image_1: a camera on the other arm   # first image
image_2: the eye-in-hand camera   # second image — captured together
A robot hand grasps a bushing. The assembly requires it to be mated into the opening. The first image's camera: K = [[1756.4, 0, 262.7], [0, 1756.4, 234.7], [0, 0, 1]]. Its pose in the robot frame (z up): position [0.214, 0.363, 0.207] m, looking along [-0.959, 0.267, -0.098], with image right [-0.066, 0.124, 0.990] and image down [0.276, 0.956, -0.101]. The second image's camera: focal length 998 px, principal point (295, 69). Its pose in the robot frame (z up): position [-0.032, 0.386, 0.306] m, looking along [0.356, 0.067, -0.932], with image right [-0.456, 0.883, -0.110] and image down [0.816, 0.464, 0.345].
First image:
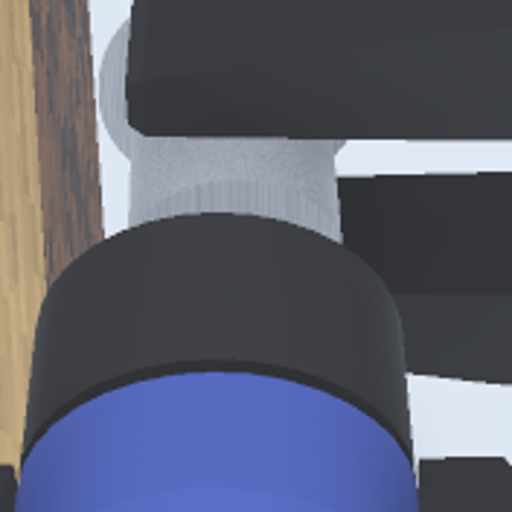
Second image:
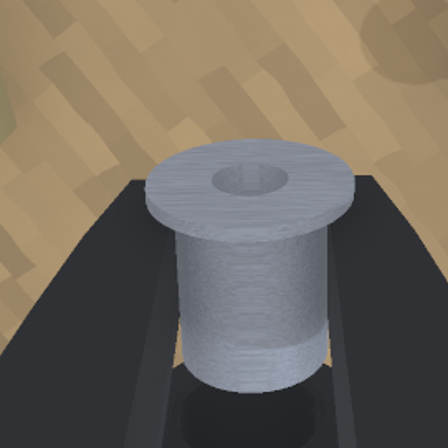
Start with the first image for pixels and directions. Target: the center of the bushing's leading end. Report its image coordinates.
(235, 260)

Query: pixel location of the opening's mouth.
(219, 343)

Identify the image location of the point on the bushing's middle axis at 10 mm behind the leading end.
(233, 190)

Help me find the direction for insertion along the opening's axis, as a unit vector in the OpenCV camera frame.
[0.01, 0.69, -0.72]

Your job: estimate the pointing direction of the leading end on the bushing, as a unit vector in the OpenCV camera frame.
[0.03, 0.69, -0.72]

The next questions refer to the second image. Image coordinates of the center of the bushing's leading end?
(255, 347)

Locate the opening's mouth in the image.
(248, 410)

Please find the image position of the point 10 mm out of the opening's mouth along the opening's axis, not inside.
(246, 353)

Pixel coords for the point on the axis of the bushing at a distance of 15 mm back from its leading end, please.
(252, 253)

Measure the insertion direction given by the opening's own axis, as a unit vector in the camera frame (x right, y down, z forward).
[0.01, 0.94, 0.34]

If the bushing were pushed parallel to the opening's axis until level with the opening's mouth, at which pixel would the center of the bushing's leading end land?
(257, 416)

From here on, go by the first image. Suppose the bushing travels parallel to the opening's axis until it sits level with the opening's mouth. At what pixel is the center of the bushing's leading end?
(235, 352)

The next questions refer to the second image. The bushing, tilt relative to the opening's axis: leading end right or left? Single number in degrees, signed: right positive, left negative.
0

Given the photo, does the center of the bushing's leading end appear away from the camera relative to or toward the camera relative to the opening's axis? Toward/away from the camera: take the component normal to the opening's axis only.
Toward

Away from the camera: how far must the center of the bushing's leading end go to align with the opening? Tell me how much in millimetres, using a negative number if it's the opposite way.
1.4

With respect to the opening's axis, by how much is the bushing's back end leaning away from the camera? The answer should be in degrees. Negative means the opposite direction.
1

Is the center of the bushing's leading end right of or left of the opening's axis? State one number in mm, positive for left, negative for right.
-1.2

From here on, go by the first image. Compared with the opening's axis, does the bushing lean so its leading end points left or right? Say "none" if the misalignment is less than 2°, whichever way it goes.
none

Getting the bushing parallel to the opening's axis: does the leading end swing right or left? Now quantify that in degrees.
1° left
